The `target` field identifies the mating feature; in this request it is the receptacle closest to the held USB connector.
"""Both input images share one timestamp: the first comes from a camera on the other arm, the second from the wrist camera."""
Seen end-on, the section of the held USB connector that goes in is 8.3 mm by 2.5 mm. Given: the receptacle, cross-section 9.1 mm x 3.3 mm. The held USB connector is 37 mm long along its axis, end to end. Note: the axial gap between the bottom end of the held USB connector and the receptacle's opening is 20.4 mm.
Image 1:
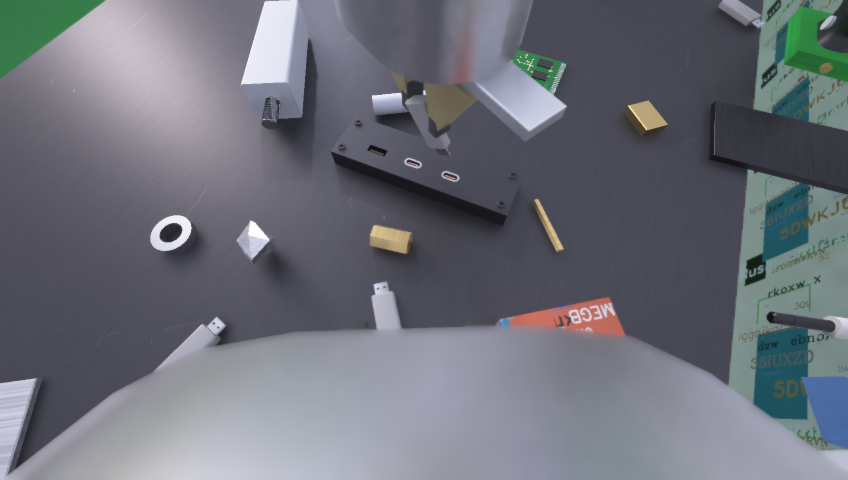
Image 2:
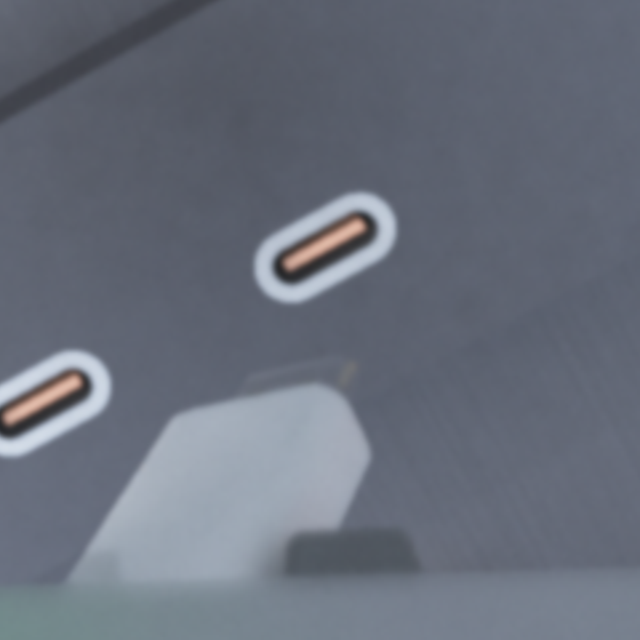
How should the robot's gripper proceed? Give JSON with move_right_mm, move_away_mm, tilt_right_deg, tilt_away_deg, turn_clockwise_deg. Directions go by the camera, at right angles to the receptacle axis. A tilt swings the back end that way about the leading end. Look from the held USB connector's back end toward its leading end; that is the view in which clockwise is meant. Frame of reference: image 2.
{"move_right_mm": 4.3, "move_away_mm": -1.7, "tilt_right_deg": 25, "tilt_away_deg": -6, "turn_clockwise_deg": -5}

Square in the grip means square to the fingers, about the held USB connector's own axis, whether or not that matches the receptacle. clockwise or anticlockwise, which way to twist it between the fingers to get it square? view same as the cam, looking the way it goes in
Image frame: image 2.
clockwise

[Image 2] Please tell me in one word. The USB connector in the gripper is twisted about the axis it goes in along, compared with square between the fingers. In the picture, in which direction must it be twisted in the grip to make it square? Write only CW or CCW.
CW
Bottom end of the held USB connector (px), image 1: [444, 153]
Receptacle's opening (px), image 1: [450, 176]
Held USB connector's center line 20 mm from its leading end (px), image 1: [430, 126]
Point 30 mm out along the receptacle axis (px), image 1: [453, 143]
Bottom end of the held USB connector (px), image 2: [303, 378]
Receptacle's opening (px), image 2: [325, 247]
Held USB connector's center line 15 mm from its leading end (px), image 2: [226, 515]
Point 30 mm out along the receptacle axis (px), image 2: [379, 389]
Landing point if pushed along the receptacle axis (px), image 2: [278, 284]
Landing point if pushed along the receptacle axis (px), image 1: [443, 174]
